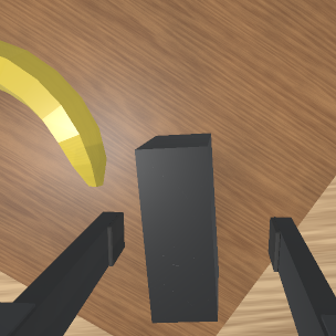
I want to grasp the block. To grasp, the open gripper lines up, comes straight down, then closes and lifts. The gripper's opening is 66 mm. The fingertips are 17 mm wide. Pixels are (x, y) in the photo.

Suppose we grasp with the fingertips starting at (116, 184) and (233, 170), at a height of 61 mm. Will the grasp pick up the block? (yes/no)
no
